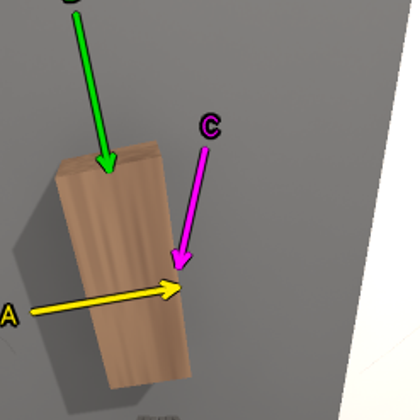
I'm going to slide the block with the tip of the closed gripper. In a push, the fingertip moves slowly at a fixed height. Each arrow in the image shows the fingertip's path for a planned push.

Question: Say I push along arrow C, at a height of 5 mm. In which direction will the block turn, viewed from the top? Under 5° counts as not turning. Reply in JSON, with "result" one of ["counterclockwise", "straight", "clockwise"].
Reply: {"result": "straight"}
